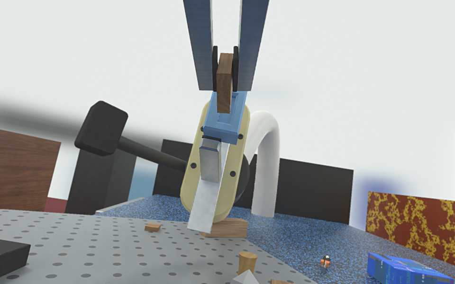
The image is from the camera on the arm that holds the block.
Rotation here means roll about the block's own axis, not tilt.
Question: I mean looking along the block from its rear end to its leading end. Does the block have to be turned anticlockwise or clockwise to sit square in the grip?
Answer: Anticlockwise
